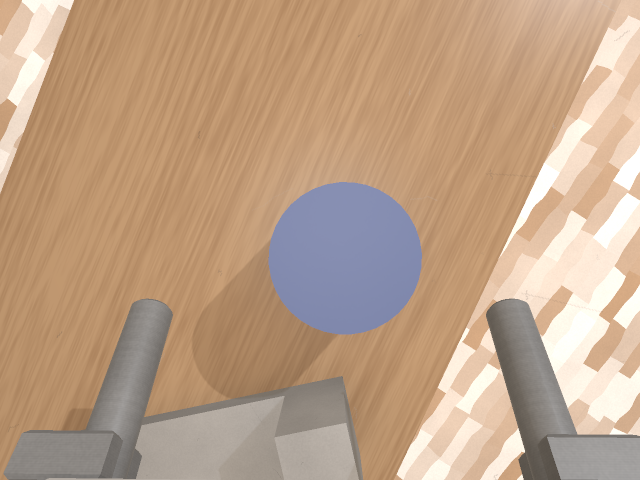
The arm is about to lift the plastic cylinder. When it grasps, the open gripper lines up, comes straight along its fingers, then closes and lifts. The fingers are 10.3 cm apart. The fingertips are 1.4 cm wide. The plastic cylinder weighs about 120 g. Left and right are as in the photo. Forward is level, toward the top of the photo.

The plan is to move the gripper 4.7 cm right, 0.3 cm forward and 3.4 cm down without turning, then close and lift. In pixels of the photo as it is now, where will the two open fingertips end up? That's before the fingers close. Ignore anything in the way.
(316, 284) and (570, 283)

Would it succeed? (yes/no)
no

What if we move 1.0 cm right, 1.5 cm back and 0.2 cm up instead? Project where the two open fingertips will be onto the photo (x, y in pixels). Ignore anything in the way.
(200, 353) and (517, 354)

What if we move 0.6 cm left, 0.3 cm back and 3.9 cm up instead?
(85, 358) and (524, 359)

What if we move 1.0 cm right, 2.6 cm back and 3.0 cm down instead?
(227, 354) and (482, 354)

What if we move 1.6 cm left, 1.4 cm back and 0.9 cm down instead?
(139, 340) and (429, 341)

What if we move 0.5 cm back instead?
(172, 323) and (485, 323)
